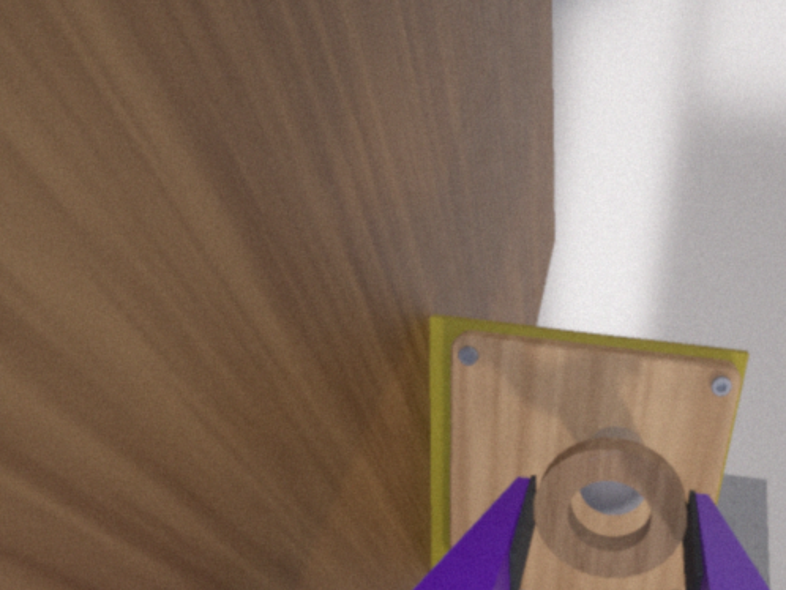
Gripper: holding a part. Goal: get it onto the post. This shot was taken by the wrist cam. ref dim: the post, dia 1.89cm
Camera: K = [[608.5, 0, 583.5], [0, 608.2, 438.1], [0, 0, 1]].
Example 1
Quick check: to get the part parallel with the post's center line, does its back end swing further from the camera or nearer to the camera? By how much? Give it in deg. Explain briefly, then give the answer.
Leading end at (611, 502)
10 mm back along its center line: (607, 524)
If it were straight, that would be at (609, 523)
The difference has a component of 1.7 px further from the camera
At about 3.52 px/mm, that's 1.7 / 3.52 = 0.5 mm
Its back end leans asin(0.5 / 10) = 3° that way, so its leading end points nearer to the camera
=> 3° nearer
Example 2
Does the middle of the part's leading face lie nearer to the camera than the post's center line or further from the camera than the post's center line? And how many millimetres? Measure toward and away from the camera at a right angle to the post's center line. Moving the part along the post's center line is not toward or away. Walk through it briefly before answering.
Leading end at (611, 502), post at (612, 485)
Gap along the axis ≈ 10.0 mm
Pushed straight on, it lands at (612, 484)
Its miss has a component of 1.0 px nearer to the camera
Scale that way ≈ 3.23 px/mm
Offset = 1.0 / 3.23 = 0.3 mm
=> 0.3 mm nearer
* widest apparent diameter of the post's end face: 69 px
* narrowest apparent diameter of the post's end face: 60 px
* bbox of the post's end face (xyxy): [578, 454, 647, 515]
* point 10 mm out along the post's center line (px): (611, 503)
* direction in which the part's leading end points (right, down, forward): [0.12, -0.44, 0.89]
